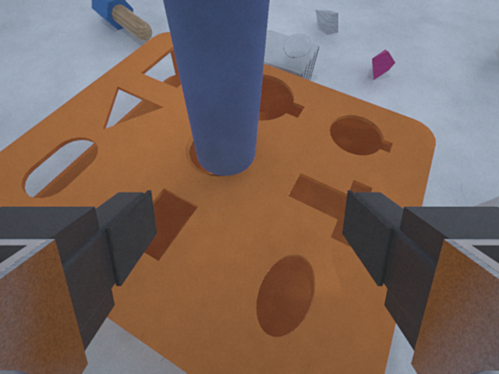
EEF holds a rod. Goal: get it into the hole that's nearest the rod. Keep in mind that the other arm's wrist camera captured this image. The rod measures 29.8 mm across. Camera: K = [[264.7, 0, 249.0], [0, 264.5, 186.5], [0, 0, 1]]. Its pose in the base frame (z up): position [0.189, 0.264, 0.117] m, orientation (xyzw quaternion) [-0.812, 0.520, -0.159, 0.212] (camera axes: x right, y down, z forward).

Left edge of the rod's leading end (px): [196, 153]
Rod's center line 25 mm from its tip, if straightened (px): [223, 114]
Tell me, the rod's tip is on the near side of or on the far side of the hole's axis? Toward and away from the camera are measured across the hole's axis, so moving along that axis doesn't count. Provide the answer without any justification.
Near side
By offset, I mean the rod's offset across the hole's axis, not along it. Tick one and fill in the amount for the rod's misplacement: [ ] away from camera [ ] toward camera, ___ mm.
Toward camera, 3.5 mm
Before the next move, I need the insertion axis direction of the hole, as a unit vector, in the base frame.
[0.00, 0.00, -1.00]
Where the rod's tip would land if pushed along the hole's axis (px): [226, 153]
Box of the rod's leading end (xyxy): [196, 129, 255, 175]
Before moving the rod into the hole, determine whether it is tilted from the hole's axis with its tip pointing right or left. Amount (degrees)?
0°
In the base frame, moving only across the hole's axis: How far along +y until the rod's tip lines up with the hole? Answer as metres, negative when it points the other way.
0.0050
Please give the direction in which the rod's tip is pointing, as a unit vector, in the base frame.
[0.00, 0.00, -1.00]
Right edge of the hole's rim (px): [247, 146]
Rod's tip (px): [226, 151]
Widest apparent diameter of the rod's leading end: 59 px
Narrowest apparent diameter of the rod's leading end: 46 px
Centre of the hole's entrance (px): [218, 148]
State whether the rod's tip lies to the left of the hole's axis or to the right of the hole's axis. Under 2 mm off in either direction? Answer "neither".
Right
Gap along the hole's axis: 0.0020 m
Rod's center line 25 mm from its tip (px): [223, 114]
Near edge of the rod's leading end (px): [228, 175]
